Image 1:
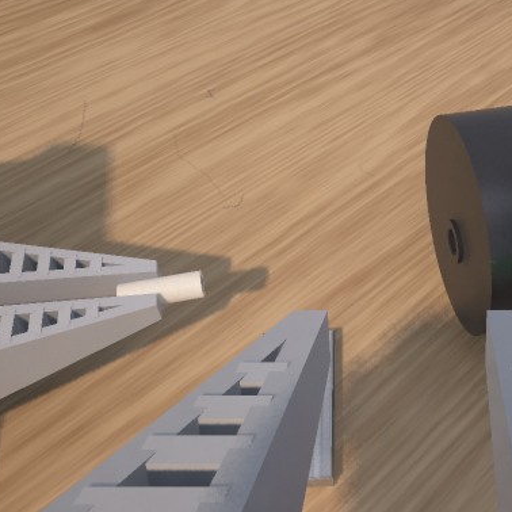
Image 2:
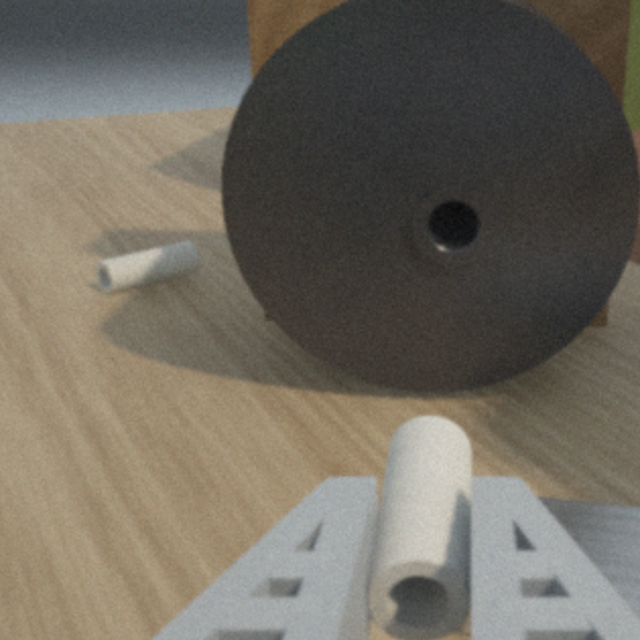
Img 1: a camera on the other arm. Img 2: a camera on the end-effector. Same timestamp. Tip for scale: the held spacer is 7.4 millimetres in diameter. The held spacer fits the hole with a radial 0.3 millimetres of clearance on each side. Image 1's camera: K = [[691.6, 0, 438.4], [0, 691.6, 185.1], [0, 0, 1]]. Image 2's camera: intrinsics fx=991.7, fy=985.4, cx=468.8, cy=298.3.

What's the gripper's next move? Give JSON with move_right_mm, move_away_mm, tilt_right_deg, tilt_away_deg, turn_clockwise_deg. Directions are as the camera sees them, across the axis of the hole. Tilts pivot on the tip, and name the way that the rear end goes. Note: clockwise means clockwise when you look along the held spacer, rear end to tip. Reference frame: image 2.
{"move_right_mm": 1.1, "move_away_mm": -0.6, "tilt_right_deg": 0, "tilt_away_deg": 0, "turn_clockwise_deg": 0}
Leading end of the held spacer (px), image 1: (202, 283)
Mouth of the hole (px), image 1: (451, 241)
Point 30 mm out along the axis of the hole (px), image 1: (351, 259)
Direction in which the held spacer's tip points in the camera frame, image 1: [0.96, -0.15, 0.23]
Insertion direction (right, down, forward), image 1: [0.96, -0.15, 0.23]
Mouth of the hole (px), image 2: (453, 226)
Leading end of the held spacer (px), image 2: (429, 452)
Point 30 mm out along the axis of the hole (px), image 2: (450, 291)
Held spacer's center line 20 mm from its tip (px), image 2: (419, 591)
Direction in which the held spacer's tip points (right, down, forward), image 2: [0.00, -0.35, 0.94]
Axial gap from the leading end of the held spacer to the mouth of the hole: 0.0712 m
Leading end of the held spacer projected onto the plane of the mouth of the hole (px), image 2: (446, 229)
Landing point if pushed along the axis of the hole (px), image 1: (450, 240)
